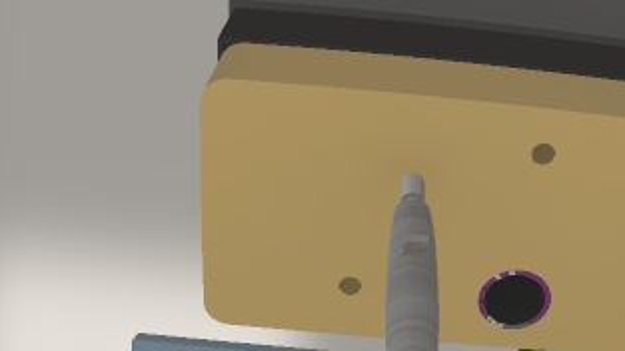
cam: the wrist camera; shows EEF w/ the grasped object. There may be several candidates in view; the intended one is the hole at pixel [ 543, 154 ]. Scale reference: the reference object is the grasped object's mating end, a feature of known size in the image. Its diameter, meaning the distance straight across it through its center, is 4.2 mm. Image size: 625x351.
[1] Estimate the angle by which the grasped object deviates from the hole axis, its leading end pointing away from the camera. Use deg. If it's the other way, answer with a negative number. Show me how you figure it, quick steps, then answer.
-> If it were straight, the grasped object would be seen about 29° from end-on
It's seen about 34° from end-on
Its tail end leans 34 - 29 = 5° away from the camera, so its leading end points towards the camera
=> -5
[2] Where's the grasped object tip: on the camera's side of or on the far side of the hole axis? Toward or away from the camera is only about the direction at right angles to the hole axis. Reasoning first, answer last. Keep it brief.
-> Leading end at (412, 182), hole at (543, 154)
Gap along the axis ≈ 2.5 mm
Pushed straight in, it lands at (412, 175)
Its miss has a component of 4.7 px away from the camera
Scale that way ≈ 4.72 px/mm
Offset = 4.7 / 4.72 = 1.0 mm
=> far side
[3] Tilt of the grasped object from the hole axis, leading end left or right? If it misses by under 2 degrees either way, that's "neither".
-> neither
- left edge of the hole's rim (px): (531, 156)
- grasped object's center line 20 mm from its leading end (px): (412, 248)
